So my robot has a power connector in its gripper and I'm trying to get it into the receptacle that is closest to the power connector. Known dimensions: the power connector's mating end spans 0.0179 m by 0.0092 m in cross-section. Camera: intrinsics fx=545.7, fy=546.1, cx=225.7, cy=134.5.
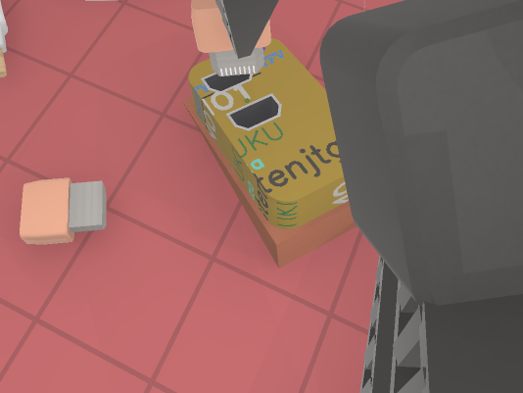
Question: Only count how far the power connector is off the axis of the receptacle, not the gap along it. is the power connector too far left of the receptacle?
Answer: yes

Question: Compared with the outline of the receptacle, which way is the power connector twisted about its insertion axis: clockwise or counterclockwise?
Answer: It's twisted clockwise.

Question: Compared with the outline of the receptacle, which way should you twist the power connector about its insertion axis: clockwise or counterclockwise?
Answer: Twist it counterclockwise.

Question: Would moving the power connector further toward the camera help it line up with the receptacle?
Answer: No
